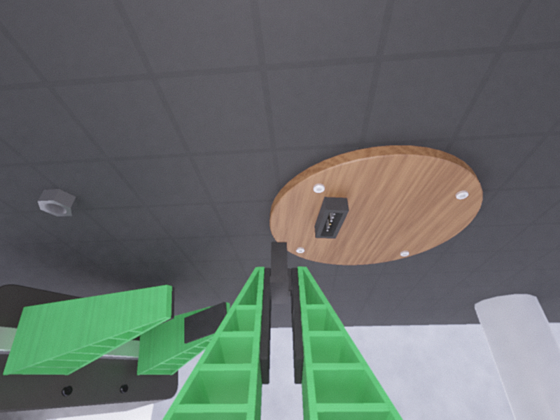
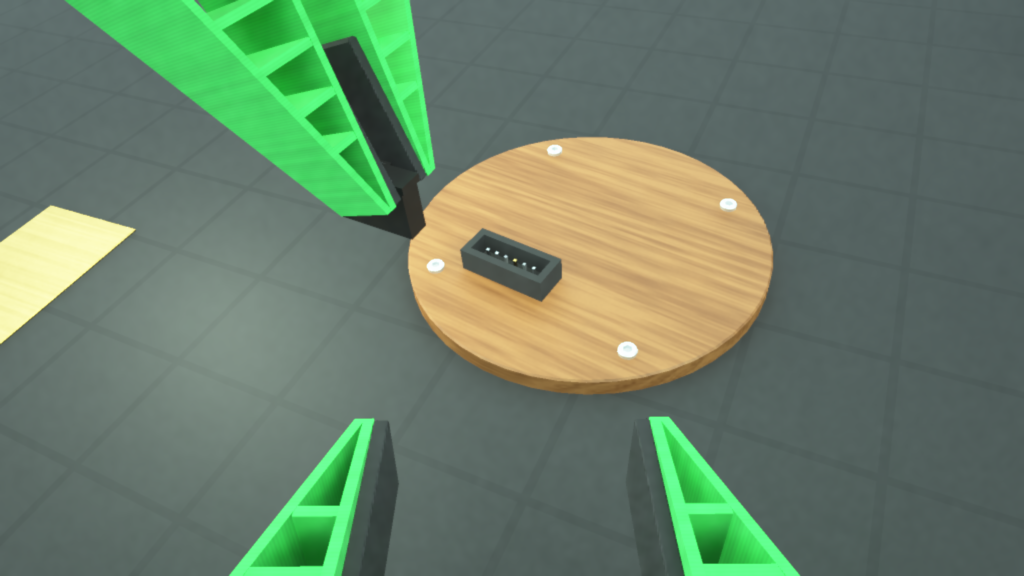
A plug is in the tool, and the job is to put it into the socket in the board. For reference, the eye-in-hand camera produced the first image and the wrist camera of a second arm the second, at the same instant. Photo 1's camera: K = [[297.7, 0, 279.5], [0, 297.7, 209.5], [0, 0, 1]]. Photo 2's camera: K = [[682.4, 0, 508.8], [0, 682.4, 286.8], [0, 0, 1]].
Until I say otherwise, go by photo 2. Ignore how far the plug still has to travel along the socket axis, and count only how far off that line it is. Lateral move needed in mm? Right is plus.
30 mm

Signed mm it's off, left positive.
30 mm
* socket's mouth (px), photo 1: (330, 225)
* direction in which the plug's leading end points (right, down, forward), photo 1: [0.00, -0.83, 0.56]
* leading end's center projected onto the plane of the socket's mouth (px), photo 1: (279, 203)
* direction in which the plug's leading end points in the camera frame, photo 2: [0.08, 0.70, 0.70]
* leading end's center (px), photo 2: (383, 221)
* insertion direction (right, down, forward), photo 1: [0.00, -0.83, 0.55]

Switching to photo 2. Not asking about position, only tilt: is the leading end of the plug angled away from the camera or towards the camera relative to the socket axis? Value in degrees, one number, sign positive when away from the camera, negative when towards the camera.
-1

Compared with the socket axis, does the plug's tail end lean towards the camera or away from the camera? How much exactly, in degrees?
away, 1 degree

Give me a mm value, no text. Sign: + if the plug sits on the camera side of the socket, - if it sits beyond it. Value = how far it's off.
7

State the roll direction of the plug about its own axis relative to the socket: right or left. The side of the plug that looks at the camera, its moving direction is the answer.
right
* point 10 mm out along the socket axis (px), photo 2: (507, 225)
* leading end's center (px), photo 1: (279, 254)
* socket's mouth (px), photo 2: (510, 254)
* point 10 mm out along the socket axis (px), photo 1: (333, 244)
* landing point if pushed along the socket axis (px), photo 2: (402, 291)

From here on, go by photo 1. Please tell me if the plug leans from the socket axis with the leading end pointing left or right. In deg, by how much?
0 degrees

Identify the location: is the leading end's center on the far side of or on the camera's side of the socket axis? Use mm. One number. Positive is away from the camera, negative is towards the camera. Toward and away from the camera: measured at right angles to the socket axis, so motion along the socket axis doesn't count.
-21

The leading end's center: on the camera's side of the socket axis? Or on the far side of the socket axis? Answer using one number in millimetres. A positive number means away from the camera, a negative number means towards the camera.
-21

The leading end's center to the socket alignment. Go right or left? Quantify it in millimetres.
right, 22 mm

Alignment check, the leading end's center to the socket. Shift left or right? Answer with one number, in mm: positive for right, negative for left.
+22
